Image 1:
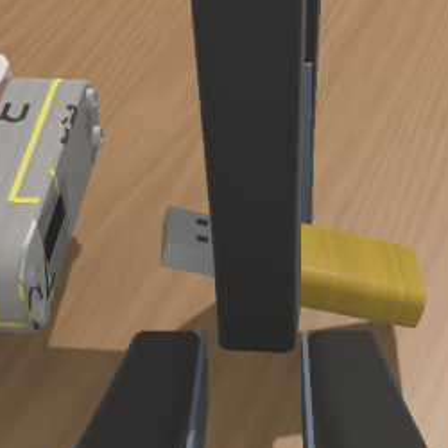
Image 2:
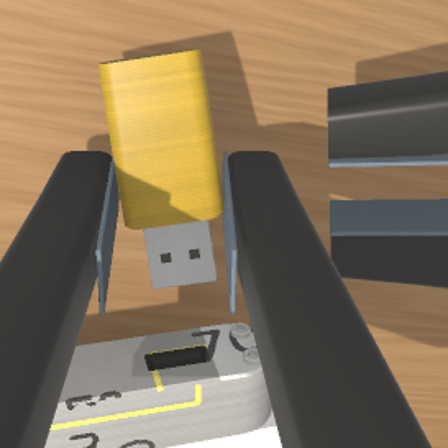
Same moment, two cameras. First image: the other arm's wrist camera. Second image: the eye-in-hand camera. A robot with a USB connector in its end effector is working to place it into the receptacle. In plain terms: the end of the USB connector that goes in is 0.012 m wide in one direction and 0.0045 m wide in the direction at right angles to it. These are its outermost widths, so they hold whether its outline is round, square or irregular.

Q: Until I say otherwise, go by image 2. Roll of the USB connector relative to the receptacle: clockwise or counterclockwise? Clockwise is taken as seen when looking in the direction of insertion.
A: clockwise
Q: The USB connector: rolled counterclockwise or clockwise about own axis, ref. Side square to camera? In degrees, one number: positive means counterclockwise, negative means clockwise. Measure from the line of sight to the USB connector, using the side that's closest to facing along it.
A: -4
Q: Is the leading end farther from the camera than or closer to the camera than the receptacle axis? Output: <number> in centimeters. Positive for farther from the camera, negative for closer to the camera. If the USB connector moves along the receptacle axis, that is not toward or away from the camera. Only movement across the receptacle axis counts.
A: -0.04
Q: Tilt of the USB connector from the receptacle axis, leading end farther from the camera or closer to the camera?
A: closer
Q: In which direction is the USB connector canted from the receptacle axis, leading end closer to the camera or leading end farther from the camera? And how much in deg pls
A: closer, 16 deg
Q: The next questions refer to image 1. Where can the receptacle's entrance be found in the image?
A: [54, 227]
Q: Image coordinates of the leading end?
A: [164, 235]
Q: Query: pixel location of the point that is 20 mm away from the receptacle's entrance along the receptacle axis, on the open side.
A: [176, 233]
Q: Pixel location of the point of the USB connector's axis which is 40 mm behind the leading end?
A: [399, 284]
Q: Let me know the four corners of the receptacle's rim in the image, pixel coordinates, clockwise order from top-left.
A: [60, 190], [65, 213], [48, 265], [43, 242]
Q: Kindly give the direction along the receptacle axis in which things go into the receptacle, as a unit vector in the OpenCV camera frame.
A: [-1.00, -0.05, 0.08]
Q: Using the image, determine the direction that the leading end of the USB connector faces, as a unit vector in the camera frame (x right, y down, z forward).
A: [-0.96, -0.19, -0.20]
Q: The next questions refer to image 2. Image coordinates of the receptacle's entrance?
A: [177, 358]
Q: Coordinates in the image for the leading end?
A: [185, 281]
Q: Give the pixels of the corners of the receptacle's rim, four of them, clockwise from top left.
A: [143, 354], [205, 345], [211, 361], [148, 371]
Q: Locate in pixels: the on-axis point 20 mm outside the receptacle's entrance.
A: [177, 272]
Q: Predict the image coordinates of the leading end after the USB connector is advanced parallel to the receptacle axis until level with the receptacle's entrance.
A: [185, 359]
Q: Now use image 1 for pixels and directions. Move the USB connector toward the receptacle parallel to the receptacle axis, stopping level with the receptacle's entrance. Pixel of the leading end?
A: [52, 230]
